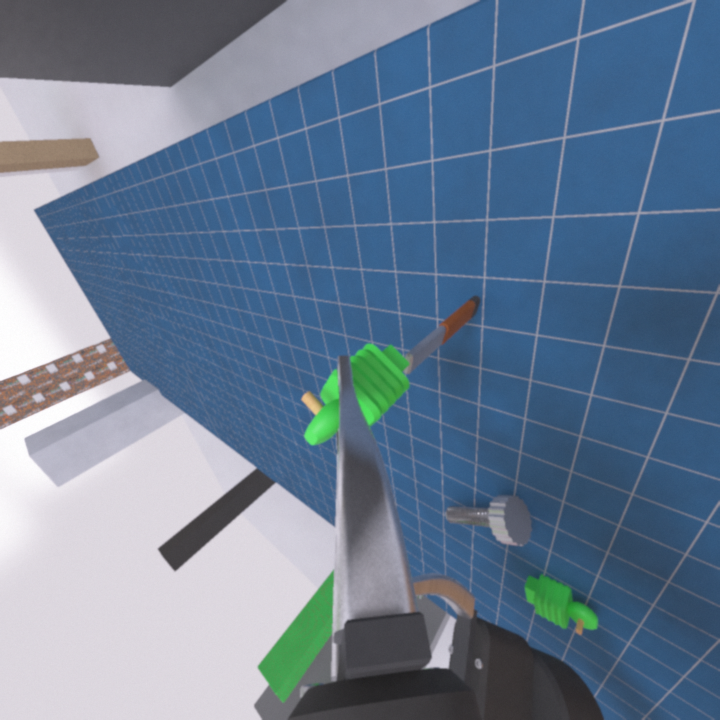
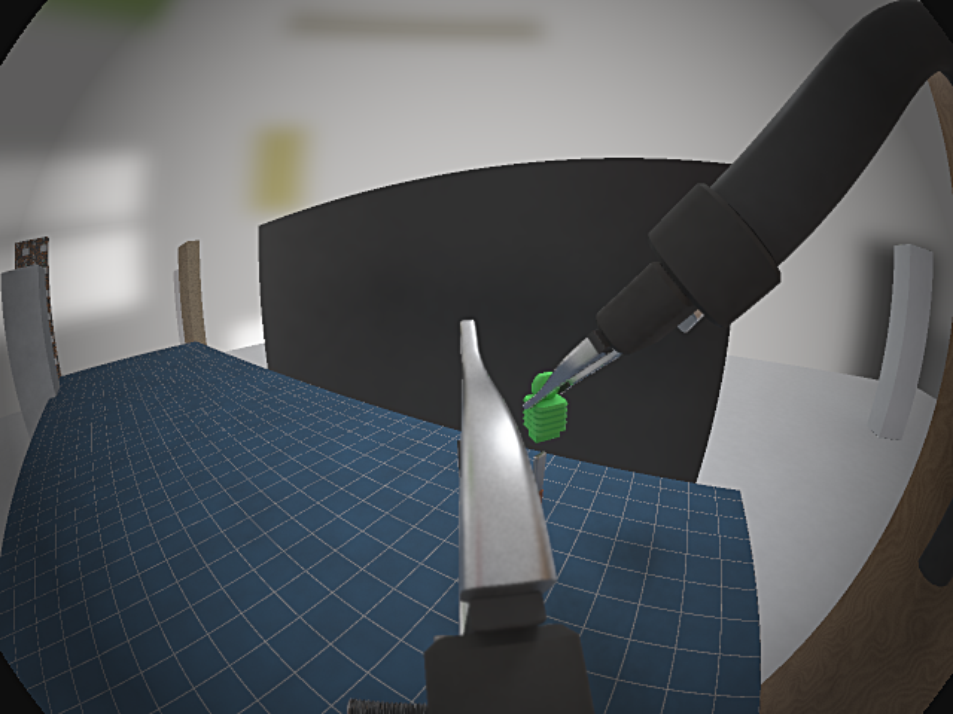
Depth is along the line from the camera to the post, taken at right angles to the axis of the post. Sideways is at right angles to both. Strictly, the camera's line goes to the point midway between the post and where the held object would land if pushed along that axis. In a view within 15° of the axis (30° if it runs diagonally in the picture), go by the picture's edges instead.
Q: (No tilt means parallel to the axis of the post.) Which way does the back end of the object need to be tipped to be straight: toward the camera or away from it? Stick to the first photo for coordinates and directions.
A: The back end needs to be tipped toward the camera.
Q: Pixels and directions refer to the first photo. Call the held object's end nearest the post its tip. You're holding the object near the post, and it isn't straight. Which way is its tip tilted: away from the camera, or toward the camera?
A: toward
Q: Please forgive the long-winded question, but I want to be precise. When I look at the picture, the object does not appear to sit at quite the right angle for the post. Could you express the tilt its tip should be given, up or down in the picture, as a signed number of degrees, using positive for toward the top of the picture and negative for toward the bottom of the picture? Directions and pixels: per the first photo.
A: -2°
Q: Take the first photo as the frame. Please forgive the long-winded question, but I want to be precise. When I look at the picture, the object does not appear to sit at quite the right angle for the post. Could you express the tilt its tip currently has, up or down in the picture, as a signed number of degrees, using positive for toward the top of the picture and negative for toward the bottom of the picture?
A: +2°
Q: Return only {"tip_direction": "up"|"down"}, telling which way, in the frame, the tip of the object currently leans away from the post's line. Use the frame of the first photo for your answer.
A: {"tip_direction": "up"}
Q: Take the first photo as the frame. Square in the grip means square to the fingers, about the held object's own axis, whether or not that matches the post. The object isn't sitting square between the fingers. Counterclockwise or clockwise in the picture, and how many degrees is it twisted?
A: Clockwise, 25°
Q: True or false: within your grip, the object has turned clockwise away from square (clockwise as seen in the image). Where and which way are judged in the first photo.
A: True
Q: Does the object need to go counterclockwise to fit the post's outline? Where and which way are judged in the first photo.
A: Yes
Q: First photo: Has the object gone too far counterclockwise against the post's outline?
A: No
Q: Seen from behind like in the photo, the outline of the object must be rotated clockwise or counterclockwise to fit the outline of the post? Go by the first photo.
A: counterclockwise
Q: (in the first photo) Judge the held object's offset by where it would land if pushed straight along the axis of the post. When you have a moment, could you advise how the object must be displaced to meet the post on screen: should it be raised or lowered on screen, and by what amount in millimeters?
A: Lowered, 5.5 mm
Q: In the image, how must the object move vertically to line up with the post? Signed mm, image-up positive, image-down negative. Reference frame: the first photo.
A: -5.5 mm
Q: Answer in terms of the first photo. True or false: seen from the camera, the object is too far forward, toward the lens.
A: True
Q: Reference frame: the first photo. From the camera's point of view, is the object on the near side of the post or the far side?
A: The near side.
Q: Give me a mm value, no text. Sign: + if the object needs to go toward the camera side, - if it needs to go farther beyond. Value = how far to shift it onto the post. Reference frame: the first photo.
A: -5.0
